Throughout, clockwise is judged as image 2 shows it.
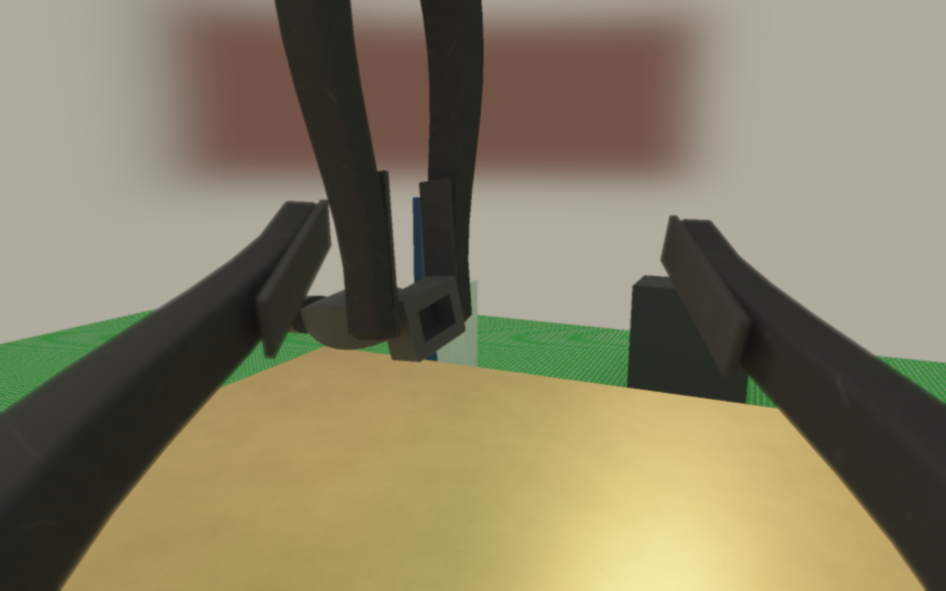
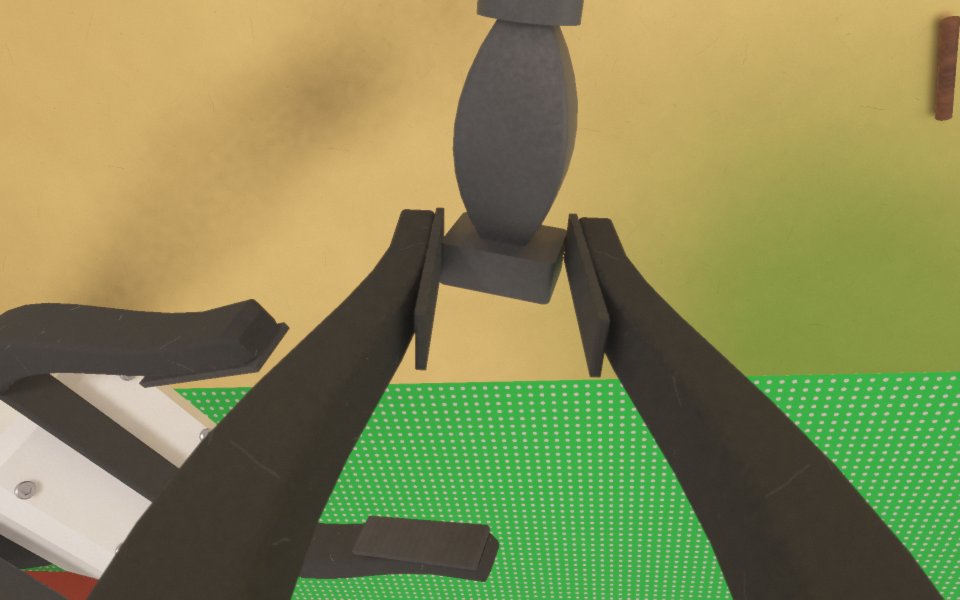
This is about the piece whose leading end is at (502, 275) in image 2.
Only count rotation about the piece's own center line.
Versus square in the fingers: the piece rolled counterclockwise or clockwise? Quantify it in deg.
clockwise, 15 deg
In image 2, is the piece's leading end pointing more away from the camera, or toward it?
away
